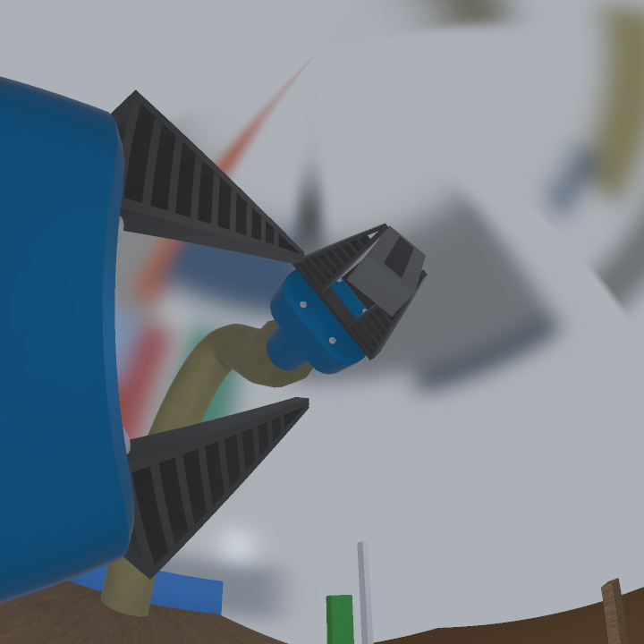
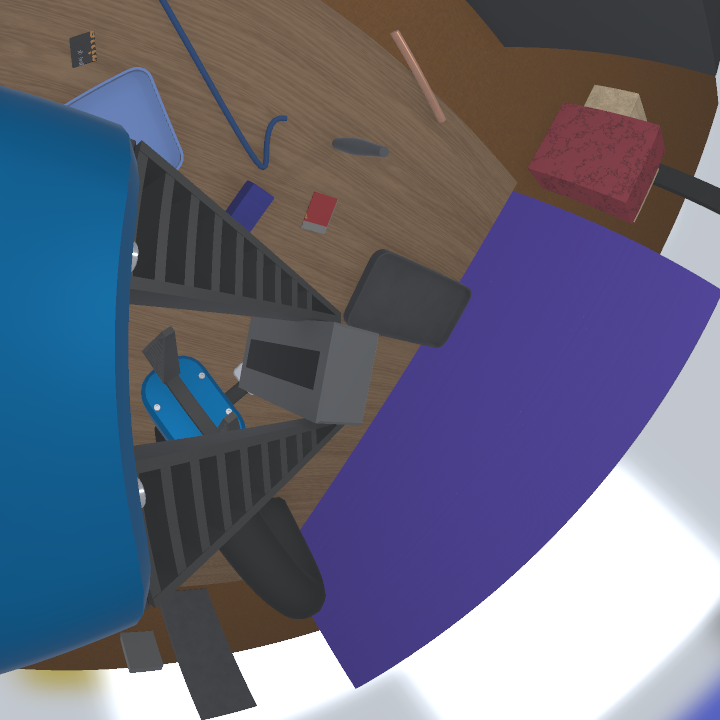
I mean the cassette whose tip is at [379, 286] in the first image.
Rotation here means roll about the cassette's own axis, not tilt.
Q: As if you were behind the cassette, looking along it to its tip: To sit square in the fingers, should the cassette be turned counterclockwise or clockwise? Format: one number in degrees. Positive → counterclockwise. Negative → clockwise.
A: 9

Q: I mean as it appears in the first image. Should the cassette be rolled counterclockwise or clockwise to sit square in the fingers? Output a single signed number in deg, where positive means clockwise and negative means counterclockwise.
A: 9

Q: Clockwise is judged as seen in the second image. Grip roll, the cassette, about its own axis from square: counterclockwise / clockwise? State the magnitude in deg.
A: 9° clockwise
